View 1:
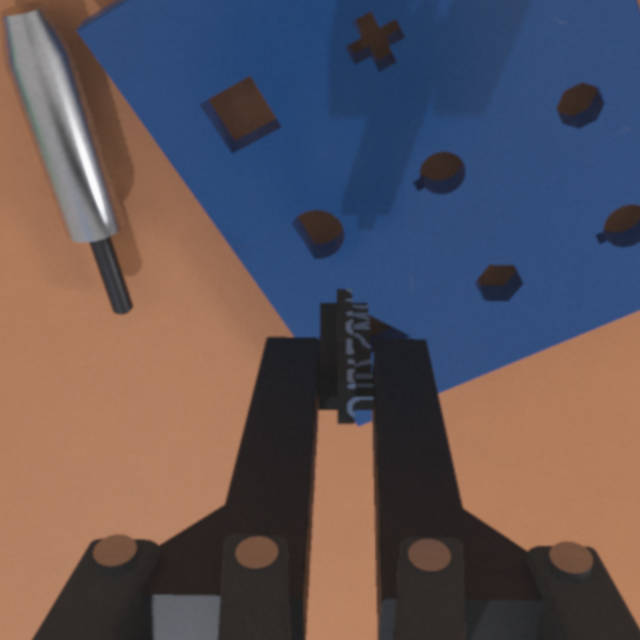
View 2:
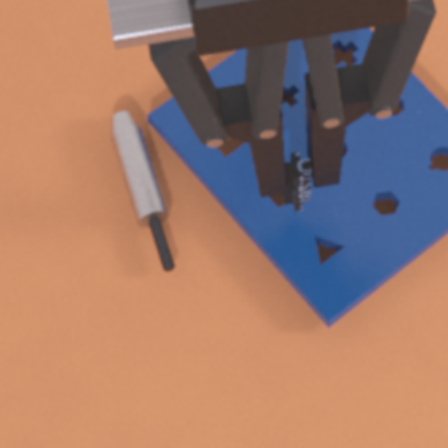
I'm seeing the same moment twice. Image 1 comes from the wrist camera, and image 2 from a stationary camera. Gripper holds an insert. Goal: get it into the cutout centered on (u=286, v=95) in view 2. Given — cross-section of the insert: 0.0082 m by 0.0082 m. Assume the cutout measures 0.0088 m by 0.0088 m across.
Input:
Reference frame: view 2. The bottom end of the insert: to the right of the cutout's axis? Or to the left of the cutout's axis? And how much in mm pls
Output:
3 mm right

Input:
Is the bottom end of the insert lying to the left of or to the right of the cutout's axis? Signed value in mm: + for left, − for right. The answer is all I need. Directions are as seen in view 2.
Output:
-3

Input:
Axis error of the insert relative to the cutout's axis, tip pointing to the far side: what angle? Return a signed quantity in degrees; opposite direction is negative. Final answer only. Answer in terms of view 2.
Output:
0

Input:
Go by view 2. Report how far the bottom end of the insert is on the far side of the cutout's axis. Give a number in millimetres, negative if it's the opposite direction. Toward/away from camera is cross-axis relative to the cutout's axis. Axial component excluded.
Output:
-42

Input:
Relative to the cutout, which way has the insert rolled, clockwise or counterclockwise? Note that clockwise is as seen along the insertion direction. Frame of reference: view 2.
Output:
clockwise

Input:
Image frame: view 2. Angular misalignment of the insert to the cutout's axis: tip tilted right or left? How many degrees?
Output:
0 degrees

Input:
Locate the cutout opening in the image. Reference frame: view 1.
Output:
(375, 42)

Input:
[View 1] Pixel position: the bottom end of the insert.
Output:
(344, 309)

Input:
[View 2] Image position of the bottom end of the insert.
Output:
(296, 199)

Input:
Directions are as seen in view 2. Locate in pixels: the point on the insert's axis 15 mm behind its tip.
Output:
(296, 178)

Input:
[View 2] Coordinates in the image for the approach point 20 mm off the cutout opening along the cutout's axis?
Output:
(286, 66)

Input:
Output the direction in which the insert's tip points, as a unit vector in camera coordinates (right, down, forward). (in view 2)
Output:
[-0.02, 0.51, 0.86]

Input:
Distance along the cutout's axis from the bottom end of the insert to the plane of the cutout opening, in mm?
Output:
11 mm

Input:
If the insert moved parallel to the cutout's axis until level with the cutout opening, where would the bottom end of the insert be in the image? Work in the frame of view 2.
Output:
(296, 213)

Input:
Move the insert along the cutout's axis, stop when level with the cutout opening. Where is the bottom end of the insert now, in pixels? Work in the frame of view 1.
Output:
(343, 274)
